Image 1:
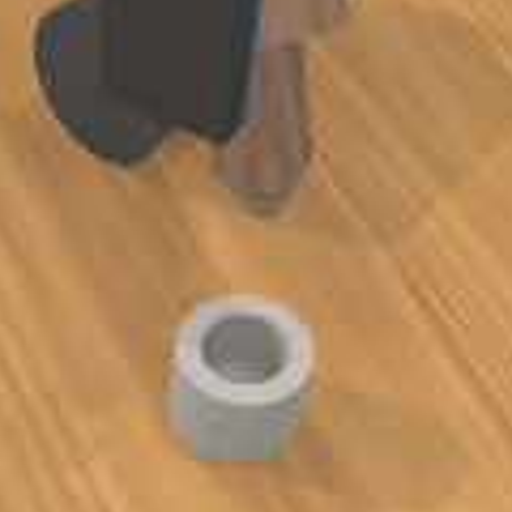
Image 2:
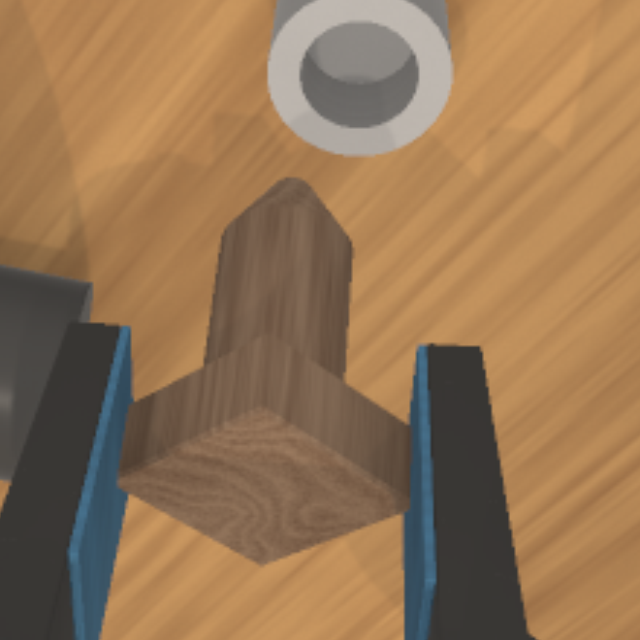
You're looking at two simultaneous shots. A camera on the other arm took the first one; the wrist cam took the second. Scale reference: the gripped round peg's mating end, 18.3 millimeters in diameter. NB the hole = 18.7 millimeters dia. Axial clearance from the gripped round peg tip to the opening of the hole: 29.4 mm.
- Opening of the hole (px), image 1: x=245, y=348

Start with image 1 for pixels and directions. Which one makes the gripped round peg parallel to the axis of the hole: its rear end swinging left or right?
Right

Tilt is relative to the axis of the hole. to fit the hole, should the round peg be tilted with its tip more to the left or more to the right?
left
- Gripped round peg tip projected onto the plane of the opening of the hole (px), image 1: x=249, y=313
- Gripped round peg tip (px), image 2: x=292, y=190

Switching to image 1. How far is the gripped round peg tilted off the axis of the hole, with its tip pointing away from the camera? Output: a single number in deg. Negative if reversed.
-6.8

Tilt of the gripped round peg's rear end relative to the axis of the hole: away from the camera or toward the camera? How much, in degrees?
Away, 6.8°
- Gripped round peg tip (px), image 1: x=268, y=209
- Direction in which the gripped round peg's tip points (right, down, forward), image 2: [0.10, -0.78, 0.61]
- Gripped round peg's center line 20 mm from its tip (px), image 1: x=256, y=115
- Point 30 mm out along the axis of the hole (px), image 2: x=356, y=173
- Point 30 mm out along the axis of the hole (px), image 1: x=264, y=244
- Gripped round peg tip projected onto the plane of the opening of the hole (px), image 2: x=301, y=94
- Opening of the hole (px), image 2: x=359, y=76

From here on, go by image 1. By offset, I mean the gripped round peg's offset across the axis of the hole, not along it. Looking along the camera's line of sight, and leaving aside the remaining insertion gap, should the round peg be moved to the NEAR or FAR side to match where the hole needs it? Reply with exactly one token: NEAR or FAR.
NEAR

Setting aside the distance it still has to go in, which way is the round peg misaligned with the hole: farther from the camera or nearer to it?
Farther

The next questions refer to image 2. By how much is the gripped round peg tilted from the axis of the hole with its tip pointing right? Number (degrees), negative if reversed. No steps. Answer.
1.0

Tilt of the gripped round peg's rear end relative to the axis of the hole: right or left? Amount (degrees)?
Left, 1.0°
